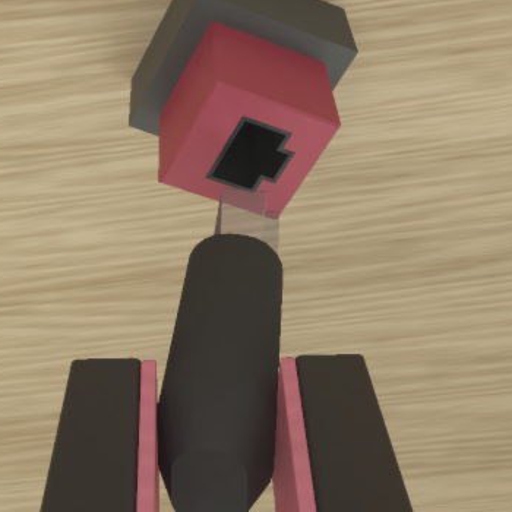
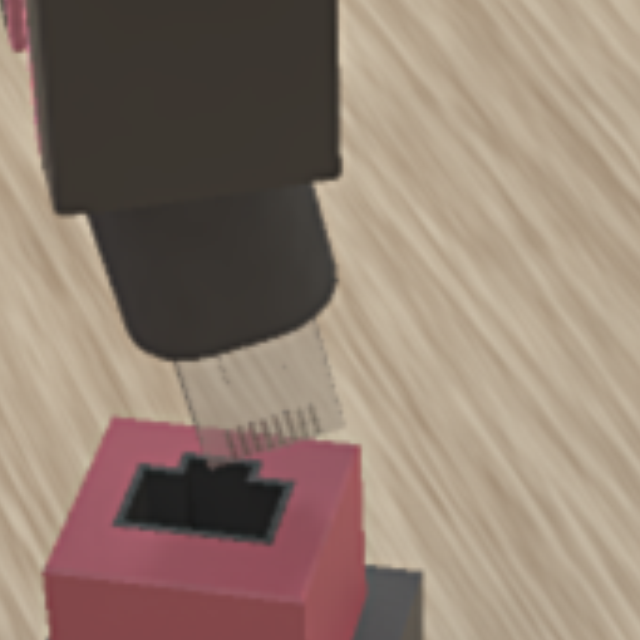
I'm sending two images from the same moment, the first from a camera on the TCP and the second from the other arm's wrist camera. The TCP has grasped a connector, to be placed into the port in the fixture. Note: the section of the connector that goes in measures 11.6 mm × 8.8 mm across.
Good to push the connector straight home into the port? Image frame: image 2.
Not yet. Tilt the connector's back end 10° to the right and 10° away from the viewer, pivoting on its tip. Roll it 24° clockwise, as seen from its back end. Move the connector 5.8 mm to the left. Then guide it straight in.
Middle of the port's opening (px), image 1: [248, 155]
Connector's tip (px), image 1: [242, 221]
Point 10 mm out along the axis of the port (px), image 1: [253, 201]
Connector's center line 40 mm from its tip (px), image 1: [216, 433]
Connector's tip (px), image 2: [270, 422]
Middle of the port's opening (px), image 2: [204, 503]
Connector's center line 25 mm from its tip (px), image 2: [202, 204]
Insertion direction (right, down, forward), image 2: [0.00, 0.75, 0.67]
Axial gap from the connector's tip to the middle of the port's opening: 8.4 mm
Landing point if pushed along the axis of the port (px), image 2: [274, 502]
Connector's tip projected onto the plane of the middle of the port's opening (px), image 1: [239, 183]
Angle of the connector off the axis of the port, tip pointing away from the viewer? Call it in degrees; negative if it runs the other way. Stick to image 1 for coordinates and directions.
12
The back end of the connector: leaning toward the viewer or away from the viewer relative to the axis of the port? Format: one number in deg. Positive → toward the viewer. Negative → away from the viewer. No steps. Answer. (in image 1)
12
